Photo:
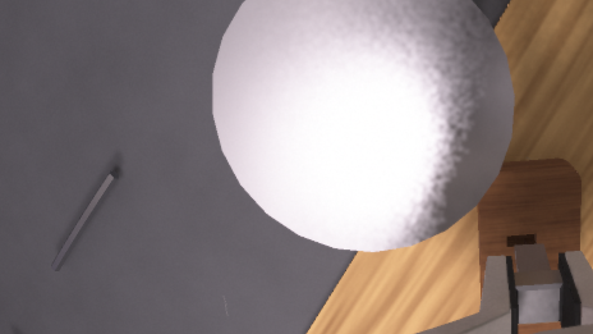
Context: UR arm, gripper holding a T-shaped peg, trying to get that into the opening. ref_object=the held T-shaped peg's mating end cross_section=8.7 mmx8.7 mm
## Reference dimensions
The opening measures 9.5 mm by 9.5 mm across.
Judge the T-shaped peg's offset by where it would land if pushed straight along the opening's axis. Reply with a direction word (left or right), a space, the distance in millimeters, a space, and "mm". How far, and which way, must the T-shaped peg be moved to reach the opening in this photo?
left 1.1 mm
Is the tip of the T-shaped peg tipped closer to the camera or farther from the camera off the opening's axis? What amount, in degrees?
Farther, 2°
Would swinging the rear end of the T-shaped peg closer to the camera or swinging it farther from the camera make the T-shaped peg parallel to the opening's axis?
Farther
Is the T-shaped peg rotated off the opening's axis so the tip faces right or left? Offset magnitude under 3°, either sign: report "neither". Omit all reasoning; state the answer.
Right
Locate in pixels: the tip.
[529, 256]
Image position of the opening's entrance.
[522, 248]
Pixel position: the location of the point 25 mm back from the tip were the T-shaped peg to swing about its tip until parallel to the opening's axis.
[545, 299]
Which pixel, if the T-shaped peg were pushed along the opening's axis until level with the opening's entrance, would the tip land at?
[524, 245]
